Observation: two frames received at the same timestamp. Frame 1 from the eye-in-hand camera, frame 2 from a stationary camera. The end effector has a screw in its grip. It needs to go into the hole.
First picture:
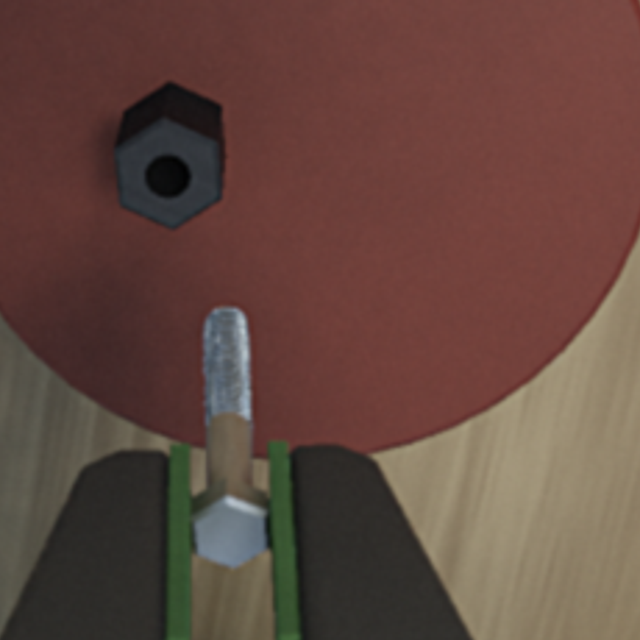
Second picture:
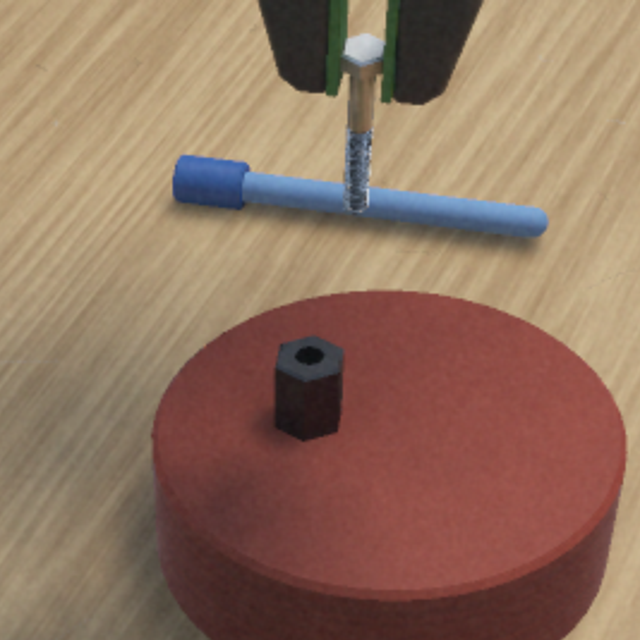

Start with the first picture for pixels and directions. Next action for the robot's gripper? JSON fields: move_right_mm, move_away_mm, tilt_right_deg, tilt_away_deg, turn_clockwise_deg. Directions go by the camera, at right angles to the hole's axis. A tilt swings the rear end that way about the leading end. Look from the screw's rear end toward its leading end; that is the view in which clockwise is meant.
{"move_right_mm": -5.5, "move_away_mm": -1.4, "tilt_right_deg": -3, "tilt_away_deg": -9, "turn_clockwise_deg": 0}
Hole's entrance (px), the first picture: (167, 176)
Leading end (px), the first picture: (226, 324)
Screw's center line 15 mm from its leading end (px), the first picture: (229, 457)
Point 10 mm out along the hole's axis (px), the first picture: (160, 221)
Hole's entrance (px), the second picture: (309, 355)
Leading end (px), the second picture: (355, 205)
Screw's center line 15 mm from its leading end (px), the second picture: (361, 103)
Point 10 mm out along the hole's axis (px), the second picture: (311, 292)
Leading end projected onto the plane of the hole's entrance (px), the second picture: (347, 370)
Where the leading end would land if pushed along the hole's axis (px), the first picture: (234, 200)

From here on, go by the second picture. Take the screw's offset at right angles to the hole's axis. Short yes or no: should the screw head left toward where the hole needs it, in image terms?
Yes

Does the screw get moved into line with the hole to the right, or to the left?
left

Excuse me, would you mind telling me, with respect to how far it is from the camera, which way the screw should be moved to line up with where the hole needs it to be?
Farther from the camera

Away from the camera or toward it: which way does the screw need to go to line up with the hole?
away
